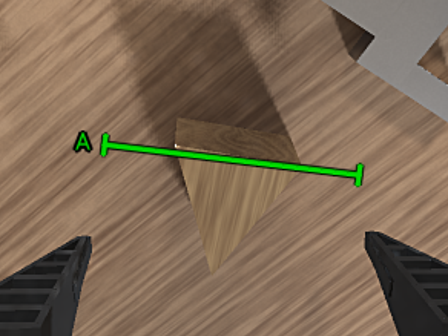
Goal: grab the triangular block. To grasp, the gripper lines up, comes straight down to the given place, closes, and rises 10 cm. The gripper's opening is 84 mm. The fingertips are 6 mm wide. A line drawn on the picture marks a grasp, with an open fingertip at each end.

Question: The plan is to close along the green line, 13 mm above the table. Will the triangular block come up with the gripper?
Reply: Yes
